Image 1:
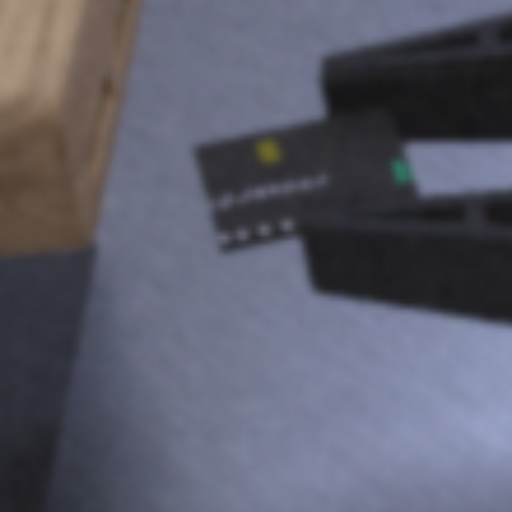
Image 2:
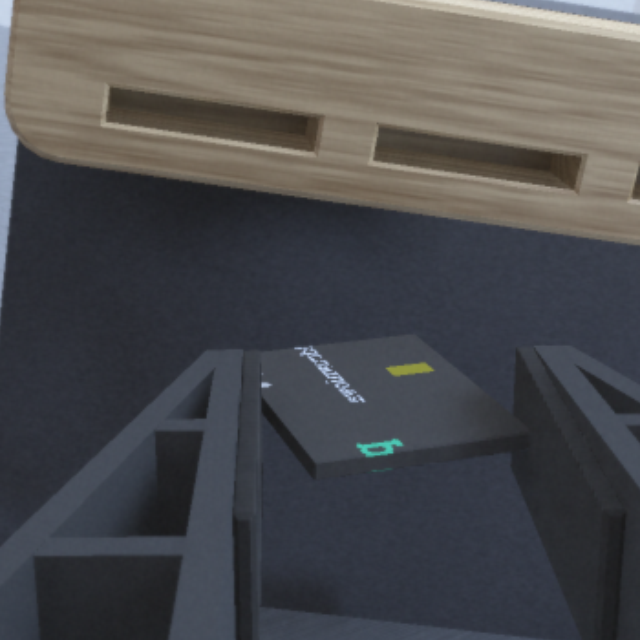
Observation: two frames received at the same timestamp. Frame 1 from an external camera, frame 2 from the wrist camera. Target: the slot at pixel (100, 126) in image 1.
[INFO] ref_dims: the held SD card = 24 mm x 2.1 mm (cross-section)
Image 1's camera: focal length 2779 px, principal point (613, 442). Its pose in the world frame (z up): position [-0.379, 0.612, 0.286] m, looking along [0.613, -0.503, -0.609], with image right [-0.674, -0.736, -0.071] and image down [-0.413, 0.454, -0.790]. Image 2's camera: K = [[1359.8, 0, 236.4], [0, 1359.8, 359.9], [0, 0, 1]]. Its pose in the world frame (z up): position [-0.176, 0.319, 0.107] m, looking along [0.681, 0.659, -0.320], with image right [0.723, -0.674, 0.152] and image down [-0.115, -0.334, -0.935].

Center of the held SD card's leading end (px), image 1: (207, 198)
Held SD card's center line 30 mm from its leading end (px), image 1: (393, 158)
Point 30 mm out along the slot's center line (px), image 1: (304, 110)
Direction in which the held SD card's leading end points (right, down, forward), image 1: [-0.96, 0.23, -0.16]
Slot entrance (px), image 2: (212, 120)
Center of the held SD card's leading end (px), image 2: (323, 352)
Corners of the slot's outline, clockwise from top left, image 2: (109, 87), (320, 118), (314, 153), (104, 122)
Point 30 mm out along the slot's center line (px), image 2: (220, 168)
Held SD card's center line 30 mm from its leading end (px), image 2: (418, 448)
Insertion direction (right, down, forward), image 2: [-0.04, -0.33, 0.94]
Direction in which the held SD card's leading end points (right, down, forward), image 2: [-0.27, -0.34, 0.90]
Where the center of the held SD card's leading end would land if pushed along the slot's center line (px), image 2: (315, 326)
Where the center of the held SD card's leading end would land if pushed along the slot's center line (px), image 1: (141, 204)

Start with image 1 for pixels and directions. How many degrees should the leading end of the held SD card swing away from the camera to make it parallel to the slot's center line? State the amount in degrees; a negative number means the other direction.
11

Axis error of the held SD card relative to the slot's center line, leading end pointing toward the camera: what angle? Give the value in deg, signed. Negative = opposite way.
11

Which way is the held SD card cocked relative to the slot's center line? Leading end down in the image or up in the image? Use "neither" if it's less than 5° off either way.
Down

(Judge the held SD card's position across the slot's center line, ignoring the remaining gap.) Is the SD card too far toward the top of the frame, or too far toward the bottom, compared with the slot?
Too far toward the bottom

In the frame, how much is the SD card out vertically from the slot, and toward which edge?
12.2 mm, toward the bottom edge

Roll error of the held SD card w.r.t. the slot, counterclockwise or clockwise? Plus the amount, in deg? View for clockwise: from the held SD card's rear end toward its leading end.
Counterclockwise, 10°

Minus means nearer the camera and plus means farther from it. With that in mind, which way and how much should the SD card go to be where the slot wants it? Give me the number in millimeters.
-27.3 mm
